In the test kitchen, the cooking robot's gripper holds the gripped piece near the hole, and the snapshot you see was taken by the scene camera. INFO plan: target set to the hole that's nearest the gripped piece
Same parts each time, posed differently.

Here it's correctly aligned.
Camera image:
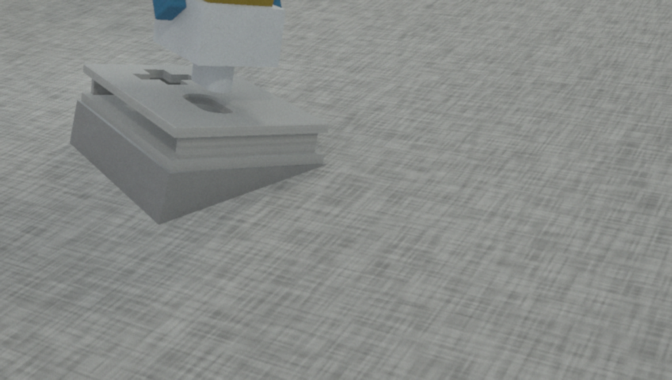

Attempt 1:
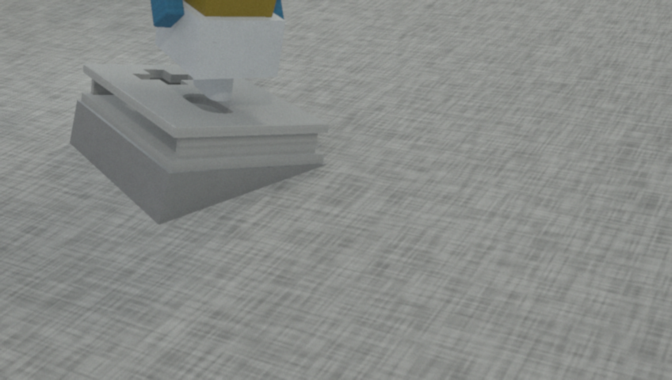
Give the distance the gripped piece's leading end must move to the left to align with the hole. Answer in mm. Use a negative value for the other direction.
+1
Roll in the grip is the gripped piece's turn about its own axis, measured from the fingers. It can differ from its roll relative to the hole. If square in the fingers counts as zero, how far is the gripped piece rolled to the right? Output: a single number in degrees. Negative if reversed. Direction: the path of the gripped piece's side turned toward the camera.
+0.1
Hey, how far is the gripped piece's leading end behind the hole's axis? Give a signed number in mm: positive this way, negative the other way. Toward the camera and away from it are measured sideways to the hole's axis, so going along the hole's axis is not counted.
-1
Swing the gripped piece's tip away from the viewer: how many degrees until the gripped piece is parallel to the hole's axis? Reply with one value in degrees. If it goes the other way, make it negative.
-6.4
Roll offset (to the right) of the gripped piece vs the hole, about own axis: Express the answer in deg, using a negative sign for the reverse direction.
-2.7

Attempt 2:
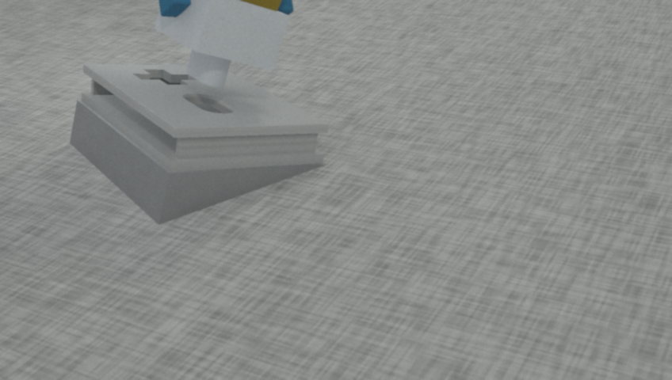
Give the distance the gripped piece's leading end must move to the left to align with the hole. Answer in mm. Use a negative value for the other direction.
-3
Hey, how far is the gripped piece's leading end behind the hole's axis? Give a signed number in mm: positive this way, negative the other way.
+5
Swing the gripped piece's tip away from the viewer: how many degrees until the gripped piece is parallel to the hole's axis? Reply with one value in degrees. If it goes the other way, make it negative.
+4.9
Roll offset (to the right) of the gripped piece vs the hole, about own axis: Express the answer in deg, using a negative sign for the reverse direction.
-1.5

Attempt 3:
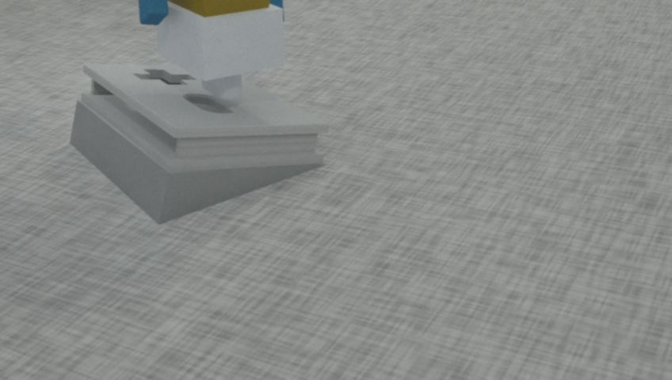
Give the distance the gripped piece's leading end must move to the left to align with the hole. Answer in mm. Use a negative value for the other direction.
+5
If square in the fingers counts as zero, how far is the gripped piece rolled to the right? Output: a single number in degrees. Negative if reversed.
+8.2
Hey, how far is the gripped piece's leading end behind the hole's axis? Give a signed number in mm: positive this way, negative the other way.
+2
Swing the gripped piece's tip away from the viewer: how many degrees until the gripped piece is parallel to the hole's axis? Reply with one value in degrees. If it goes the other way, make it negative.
-5.4
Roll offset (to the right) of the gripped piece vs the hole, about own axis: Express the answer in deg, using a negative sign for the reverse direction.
+0.5

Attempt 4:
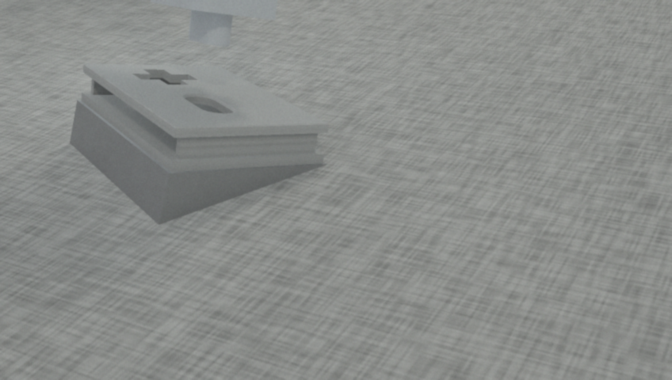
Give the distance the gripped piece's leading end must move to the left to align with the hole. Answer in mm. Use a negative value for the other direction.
-3
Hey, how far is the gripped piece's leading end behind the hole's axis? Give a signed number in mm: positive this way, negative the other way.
+12
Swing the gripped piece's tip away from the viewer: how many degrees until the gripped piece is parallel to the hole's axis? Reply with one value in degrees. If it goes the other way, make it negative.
+7.1
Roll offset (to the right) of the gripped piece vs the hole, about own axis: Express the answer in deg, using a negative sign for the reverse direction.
+2.0

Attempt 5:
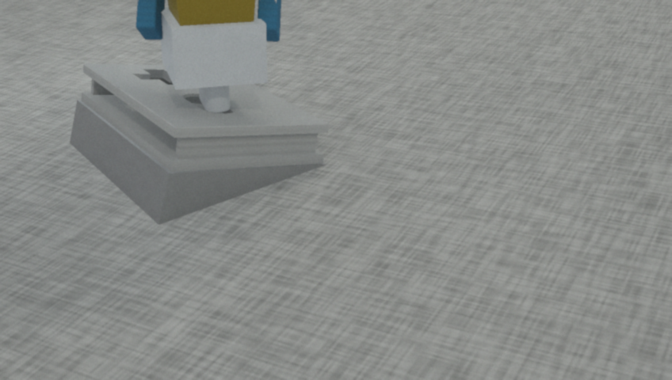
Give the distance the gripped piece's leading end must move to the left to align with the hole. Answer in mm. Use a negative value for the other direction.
+2
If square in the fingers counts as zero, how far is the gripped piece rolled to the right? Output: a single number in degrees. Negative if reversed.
+19.7
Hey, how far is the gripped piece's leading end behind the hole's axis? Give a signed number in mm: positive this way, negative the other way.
-4
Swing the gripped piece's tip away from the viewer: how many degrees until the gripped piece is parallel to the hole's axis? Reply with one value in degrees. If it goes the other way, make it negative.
-2.9
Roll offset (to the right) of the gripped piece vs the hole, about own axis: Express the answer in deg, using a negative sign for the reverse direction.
-17.3
